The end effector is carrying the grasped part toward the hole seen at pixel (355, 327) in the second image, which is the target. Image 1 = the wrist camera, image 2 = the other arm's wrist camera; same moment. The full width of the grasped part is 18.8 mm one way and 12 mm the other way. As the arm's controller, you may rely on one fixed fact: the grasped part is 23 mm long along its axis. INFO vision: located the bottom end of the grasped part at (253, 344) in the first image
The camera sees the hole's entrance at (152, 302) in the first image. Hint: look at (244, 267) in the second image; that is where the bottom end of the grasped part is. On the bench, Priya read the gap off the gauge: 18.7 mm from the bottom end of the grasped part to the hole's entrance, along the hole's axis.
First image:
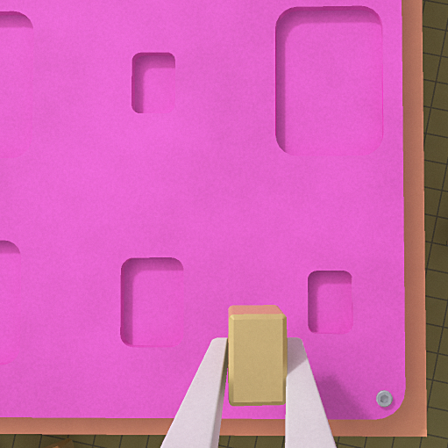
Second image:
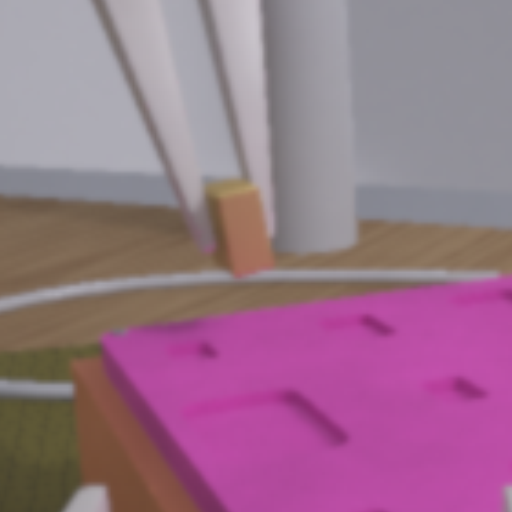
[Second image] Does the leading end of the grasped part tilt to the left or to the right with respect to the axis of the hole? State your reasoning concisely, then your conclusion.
Leading end at (244, 267)
20 mm back along its center line: (230, 196)
If it were straight, that would be at (240, 194)
The difference has a component of 9.9 px to the left
At about 3.77 px/mm, that's 9.9 / 3.77 = 2.6 mm
Its back end leans asin(2.6 / 20) = 7° that way, so its leading end points to the right
Final answer: right
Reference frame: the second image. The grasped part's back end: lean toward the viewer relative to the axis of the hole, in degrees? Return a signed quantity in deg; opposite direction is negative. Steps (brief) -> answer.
If it were straight, the grasped part would be seen about 77° from end-on
It's seen about 75° from end-on
Its back end leans 77 - 75 = 2° toward the viewer, so its leading end points away from the viewer
Final answer: 2
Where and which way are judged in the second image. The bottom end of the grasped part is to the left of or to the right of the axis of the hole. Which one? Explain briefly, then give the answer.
Leading end at (244, 267), hole at (355, 327)
Gap along the axis ≈ 18.7 mm
Pushed straight in, it lands at (247, 333)
Its miss has a component of 108.3 px to the left
Scale that way ≈ 3.62 px/mm
Offset = 108.3 / 3.62 = 29.9 mm
Final answer: left
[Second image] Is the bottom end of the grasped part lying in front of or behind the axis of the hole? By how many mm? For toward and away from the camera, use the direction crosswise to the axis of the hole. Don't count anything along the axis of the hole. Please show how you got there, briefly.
The second image: leading end at (244, 267), hole at (355, 327)
The first image: leading end at (253, 344), hole at (152, 302)
Let g be the gap along the axis, d the offset away from the second image's camera, and s the offset to the right in the second image
s ≈ -29.9 mm
In the second image it looks 17.0 mm out along the axis: 0.96 g + 0.28 d + 0.01 s = 17.0
In the first image it looks 16.7 mm across the axis (down is positive): 0.8 d - 0.6 s = 16.7
Solving: g = 18.5 mm, d = -1.5 mm
Final answer: in front, 1.5 mm
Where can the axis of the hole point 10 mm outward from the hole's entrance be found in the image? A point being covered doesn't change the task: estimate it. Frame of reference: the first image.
(142, 305)
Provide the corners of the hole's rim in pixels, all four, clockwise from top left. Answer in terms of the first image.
(120, 257), (183, 257), (183, 347), (120, 347)
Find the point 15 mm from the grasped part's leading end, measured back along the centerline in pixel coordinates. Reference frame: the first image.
(256, 354)
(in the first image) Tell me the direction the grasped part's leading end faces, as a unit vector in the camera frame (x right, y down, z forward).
[-0.10, 0.04, 0.99]
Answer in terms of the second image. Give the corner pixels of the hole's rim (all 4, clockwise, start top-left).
(312, 320), (366, 312), (401, 333), (344, 342)
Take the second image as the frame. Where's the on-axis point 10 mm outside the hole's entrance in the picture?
(354, 292)
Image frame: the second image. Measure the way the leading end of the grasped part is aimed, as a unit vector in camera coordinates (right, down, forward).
[0.16, 0.94, 0.29]
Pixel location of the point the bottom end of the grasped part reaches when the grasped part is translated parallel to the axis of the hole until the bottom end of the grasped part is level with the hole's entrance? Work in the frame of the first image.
(260, 335)
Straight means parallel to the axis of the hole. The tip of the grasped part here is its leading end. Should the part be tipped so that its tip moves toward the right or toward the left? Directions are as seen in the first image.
Its tip should move toward the right.
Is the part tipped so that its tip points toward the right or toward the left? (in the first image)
Its tip points toward the left.
